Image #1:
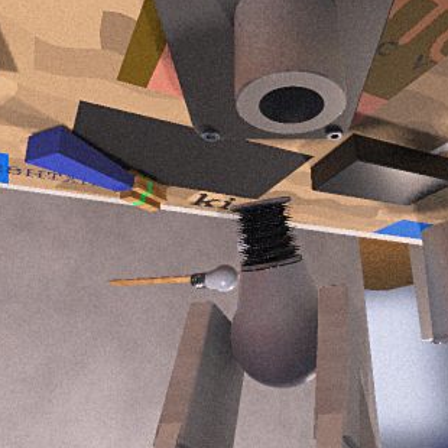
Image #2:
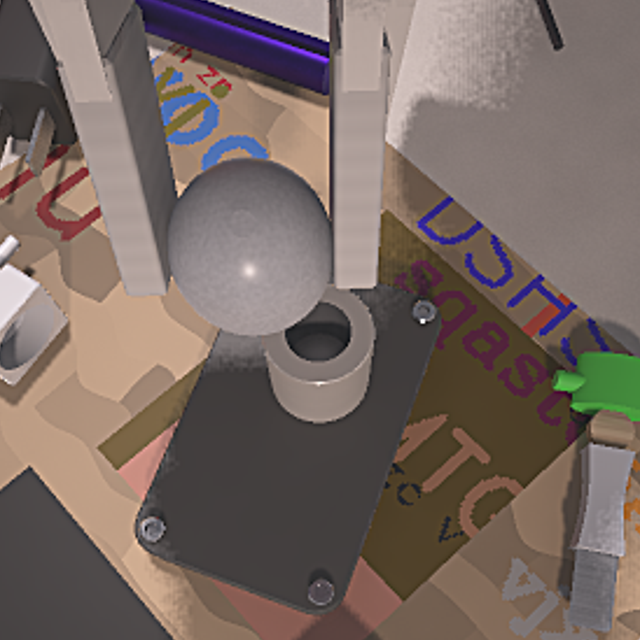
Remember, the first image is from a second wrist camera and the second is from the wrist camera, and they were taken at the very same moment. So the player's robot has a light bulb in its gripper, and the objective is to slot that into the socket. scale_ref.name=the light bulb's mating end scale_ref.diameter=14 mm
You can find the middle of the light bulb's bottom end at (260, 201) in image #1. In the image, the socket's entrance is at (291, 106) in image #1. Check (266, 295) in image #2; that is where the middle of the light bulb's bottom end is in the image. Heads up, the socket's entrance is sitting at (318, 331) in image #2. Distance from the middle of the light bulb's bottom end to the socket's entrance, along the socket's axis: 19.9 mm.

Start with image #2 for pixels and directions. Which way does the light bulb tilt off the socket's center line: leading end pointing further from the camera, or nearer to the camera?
further
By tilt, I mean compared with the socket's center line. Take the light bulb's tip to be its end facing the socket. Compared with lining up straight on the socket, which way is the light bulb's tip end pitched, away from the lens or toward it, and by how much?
Away from the lens, 20°
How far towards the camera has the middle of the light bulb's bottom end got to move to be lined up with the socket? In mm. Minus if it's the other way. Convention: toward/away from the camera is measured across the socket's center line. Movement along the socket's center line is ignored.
-2.4
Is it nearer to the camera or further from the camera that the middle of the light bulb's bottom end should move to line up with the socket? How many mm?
2.4 mm further
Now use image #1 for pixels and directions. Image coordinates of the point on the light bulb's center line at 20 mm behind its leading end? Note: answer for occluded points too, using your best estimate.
(276, 291)
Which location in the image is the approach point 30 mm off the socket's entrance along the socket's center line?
(299, 236)
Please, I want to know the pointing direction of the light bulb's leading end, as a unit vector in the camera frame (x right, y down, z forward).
[-0.18, -0.98, -0.01]
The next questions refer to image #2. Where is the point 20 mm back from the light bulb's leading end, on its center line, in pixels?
(257, 267)
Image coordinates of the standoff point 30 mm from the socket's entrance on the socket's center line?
(314, 243)
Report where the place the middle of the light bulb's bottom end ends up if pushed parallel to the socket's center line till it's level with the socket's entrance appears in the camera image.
(275, 346)
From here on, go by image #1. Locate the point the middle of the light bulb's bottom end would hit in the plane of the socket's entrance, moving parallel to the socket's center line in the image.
(258, 121)
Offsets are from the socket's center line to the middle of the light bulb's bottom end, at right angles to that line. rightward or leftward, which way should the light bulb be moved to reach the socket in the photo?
rightward
